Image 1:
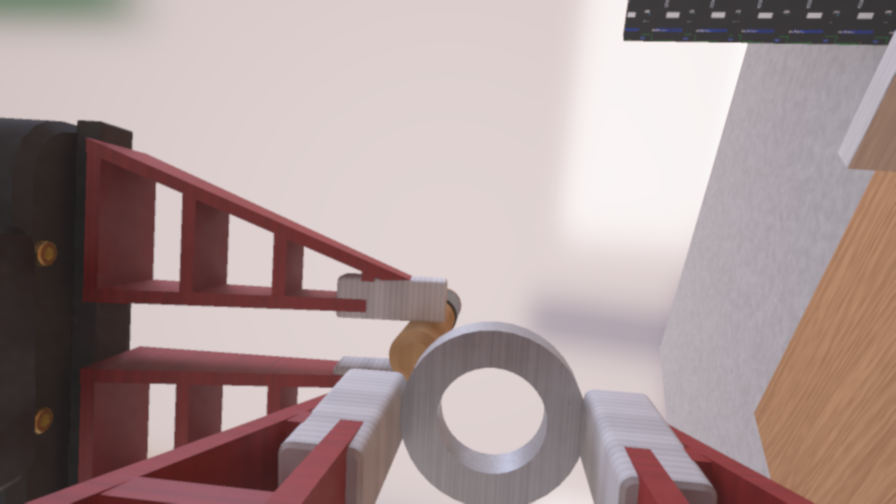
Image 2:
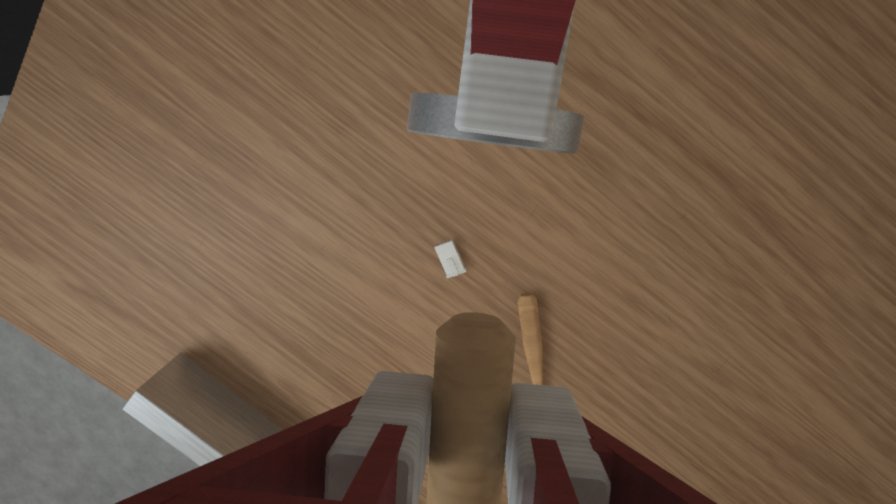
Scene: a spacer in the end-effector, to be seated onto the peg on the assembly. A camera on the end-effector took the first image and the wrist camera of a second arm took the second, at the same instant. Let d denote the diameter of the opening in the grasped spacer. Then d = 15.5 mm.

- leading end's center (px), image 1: (492, 405)
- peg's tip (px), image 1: (413, 358)
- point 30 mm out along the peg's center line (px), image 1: (384, 410)
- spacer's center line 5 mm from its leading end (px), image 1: (491, 419)
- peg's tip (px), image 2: (476, 320)
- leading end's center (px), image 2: (491, 142)
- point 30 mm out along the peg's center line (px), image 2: (493, 88)
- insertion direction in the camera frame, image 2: [-0.06, 0.98, 0.20]
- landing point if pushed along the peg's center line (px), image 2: (480, 290)
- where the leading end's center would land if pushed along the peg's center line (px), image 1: (490, 365)
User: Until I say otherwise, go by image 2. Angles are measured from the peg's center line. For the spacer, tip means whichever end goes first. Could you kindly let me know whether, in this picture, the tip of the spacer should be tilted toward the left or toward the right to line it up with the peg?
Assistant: The tip should be tilted toward the right.
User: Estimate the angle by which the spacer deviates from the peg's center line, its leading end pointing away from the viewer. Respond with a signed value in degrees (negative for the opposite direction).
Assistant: 2
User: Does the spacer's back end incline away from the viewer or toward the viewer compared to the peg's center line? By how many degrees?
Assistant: toward, 2°
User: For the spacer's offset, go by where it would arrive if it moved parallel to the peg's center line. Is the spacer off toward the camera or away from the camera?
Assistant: away from the camera
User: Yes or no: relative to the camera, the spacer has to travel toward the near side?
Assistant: Yes
